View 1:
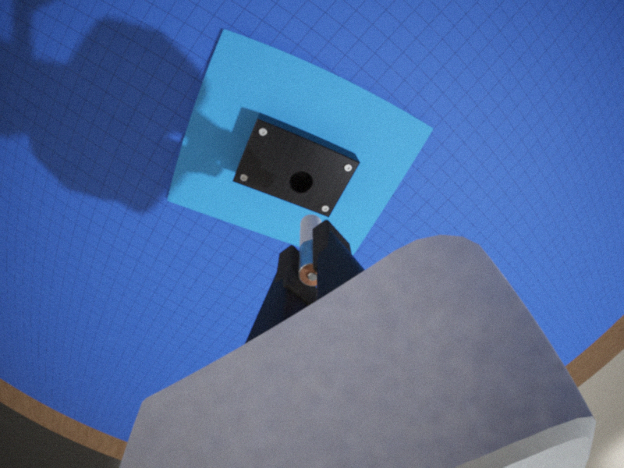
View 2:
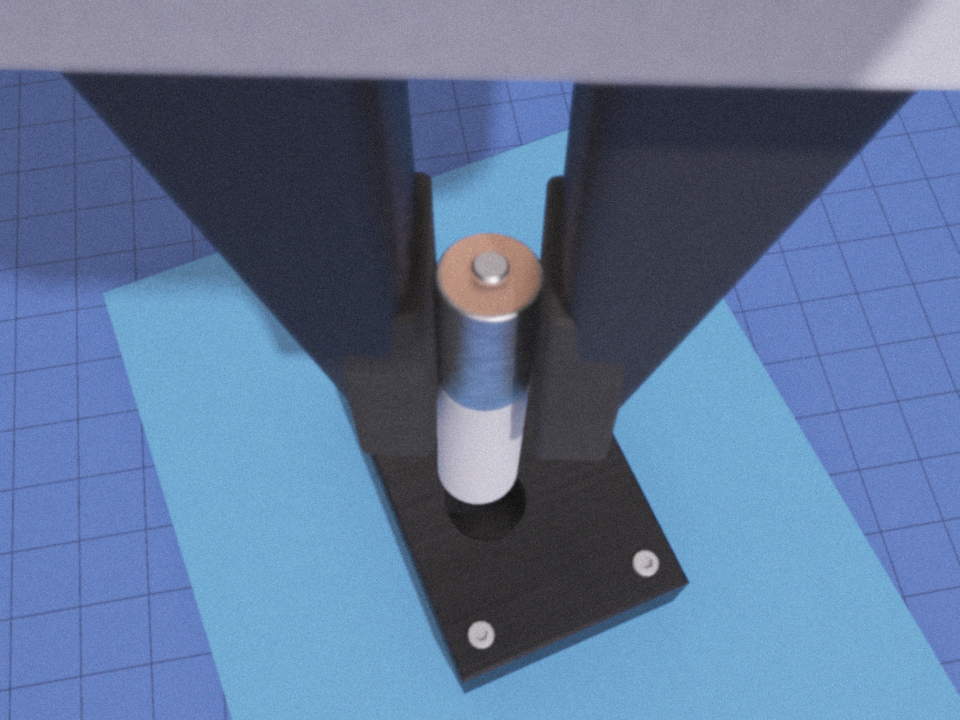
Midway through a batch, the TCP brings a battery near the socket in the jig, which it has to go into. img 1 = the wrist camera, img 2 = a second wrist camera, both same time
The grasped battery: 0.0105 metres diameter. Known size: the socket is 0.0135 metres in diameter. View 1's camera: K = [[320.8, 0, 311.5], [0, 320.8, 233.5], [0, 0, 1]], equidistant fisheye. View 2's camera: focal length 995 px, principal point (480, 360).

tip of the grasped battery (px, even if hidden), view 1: (311, 223)
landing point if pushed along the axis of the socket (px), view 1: (306, 191)
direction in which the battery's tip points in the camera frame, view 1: [-0.01, -0.46, 0.89]
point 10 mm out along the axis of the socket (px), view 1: (301, 190)
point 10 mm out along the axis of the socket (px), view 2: (486, 481)
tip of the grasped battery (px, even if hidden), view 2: (477, 468)
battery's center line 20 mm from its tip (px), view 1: (311, 243)
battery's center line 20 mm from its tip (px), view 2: (482, 395)
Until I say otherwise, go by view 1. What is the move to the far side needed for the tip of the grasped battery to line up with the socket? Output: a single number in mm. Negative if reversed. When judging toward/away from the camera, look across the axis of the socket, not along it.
-6.0
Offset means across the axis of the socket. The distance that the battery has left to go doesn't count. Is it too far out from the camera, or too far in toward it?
Too far out from the camera, 6.0 mm.
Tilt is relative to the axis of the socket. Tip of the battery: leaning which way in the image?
Right
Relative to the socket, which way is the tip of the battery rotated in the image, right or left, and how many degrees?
Right, 3 degrees
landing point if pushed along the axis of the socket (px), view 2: (478, 536)
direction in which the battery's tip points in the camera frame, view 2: [-0.03, 0.52, 0.86]
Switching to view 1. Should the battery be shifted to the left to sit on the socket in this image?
Yes
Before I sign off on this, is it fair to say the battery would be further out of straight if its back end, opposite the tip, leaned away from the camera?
No
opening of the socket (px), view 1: (301, 182)
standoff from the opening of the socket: 36.2 mm
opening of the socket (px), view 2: (486, 499)
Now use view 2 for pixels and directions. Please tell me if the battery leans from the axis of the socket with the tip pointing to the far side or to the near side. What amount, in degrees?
7 degrees to the near side
